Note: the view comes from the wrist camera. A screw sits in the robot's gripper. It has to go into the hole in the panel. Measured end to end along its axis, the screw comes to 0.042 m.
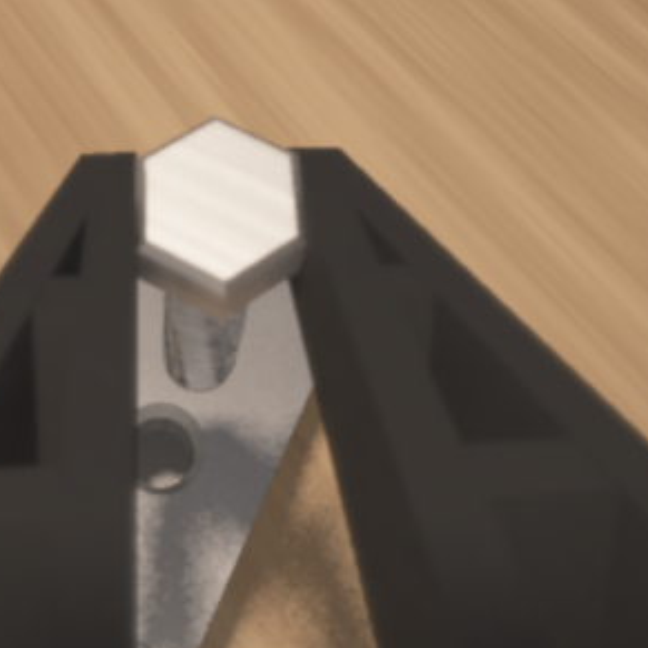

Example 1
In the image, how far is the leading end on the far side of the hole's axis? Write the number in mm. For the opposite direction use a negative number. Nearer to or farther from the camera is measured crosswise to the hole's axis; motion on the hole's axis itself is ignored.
-2

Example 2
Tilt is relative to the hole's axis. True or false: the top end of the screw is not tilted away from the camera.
True

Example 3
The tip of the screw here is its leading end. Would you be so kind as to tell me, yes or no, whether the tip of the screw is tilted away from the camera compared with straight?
Yes

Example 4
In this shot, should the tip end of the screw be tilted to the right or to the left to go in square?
It should be tilted to the left.

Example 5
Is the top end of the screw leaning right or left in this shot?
Left.
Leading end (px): (199, 355)
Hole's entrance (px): (161, 447)
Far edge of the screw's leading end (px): (206, 320)
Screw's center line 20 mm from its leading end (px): (207, 293)
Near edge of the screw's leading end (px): (191, 392)
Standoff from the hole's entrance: 30 mm
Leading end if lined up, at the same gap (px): (185, 337)
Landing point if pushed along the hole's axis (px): (172, 463)
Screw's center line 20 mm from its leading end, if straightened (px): (223, 257)
